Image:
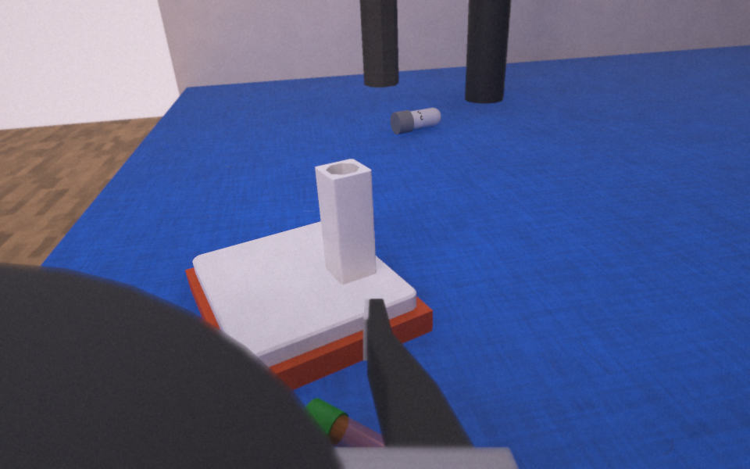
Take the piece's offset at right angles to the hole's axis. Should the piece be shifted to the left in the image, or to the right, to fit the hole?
It should be shifted to the left.
